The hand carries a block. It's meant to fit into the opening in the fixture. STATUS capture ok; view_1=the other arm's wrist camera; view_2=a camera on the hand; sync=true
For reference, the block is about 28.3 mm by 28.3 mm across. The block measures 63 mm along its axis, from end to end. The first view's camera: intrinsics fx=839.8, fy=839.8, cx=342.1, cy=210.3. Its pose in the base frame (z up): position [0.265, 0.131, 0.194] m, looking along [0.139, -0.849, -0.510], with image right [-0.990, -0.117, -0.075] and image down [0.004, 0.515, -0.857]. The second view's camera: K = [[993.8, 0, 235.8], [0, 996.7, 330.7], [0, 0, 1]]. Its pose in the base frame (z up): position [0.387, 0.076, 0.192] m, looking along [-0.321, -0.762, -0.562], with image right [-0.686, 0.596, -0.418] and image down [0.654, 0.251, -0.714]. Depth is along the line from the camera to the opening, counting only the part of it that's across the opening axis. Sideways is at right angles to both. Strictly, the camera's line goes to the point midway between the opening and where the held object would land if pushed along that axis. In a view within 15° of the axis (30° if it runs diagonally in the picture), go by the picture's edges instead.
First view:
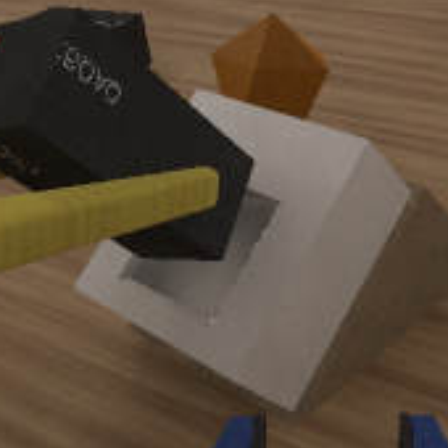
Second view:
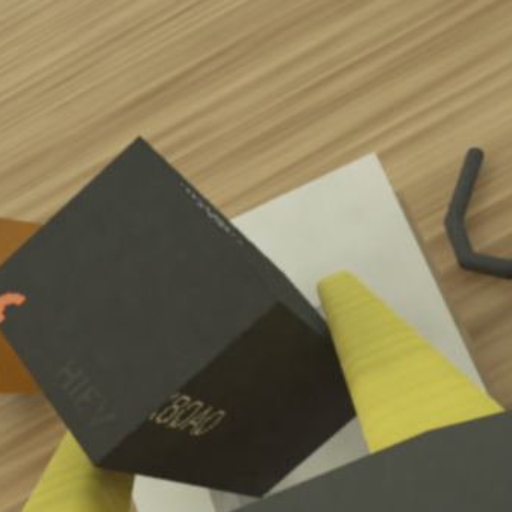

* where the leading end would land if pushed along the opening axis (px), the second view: (281, 390)
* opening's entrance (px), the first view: (196, 241)
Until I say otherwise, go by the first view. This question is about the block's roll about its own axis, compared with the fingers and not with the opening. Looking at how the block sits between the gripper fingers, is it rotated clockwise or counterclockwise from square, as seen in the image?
Counterclockwise
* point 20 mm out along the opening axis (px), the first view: (150, 208)
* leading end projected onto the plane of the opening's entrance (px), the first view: (211, 220)
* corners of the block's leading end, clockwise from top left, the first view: (175, 165), (255, 161), (223, 261), (141, 258)
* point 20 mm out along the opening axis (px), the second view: (264, 406)
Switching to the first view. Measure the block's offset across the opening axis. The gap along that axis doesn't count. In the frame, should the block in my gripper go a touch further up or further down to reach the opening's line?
down
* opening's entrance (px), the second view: (291, 425)
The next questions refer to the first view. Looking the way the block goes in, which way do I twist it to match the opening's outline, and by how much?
Clockwise, 17°
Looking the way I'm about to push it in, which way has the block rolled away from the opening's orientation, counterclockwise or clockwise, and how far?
Counterclockwise, 17°.
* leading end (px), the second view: (273, 383)
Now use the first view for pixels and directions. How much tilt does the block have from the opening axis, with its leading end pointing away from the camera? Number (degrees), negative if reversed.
-4
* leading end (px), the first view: (198, 210)
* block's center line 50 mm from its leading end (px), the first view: (55, 106)
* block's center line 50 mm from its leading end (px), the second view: (161, 320)
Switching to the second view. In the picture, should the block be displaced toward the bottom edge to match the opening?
Yes
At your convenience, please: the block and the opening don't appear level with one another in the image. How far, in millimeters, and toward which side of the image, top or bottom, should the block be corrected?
Toward the bottom, 6.5 mm
